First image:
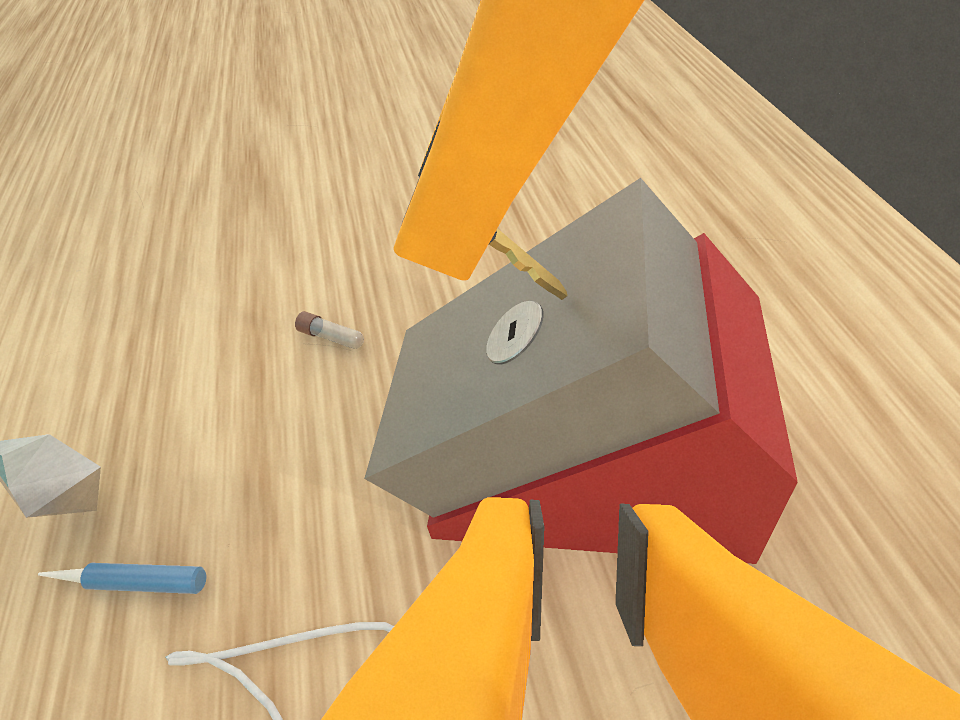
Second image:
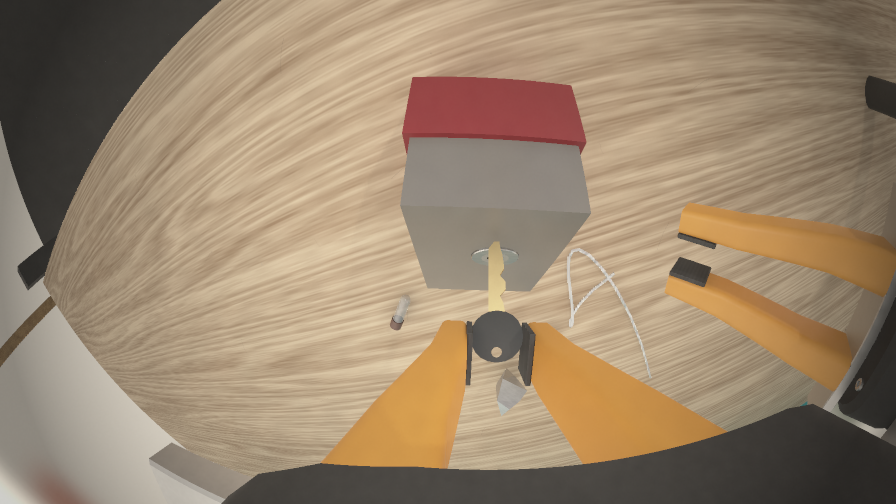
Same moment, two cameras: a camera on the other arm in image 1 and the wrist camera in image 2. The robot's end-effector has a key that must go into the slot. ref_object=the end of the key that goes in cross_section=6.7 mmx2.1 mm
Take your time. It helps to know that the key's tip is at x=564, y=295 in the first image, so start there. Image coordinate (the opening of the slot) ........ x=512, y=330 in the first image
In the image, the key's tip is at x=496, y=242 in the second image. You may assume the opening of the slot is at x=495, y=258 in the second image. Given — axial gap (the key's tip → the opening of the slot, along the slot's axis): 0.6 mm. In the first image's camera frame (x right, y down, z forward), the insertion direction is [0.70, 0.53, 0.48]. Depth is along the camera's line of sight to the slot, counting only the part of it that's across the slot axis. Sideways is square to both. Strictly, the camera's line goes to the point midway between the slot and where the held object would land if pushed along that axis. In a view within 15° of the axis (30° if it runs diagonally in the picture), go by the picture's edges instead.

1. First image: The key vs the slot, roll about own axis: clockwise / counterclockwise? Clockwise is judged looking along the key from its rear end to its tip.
Counterclockwise

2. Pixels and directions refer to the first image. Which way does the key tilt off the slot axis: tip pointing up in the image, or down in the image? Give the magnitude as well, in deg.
2.0° up

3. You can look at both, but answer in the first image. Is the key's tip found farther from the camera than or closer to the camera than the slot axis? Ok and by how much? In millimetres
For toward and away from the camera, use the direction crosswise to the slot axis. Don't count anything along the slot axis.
11 mm closer

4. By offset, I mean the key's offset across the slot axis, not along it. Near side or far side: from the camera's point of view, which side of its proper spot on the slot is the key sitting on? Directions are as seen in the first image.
Near side
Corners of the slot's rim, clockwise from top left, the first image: x=510, y=323, x=516, y=319, x=514, y=337, x=507, y=341
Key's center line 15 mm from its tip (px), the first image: x=527, y=265
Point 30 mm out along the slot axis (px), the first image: x=439, y=270
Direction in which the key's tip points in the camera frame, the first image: [0.73, 0.51, 0.46]
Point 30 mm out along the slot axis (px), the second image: x=494, y=322
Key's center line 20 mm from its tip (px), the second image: x=497, y=290
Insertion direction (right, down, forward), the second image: [0.05, -0.93, 0.36]
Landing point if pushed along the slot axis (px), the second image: x=496, y=240
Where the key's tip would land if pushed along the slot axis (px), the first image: x=565, y=297

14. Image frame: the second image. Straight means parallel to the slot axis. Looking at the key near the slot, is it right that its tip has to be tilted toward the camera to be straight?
No

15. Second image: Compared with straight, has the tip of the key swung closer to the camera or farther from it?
closer
